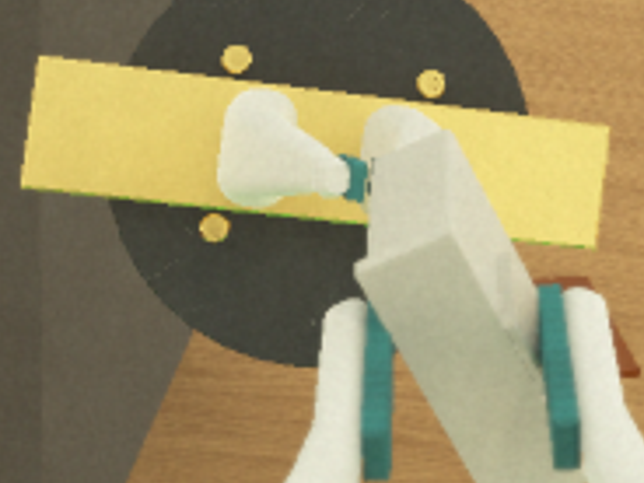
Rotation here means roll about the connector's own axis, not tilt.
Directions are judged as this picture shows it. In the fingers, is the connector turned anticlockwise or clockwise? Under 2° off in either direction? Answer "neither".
anticlockwise
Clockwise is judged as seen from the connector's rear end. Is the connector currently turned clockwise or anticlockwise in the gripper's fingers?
anticlockwise
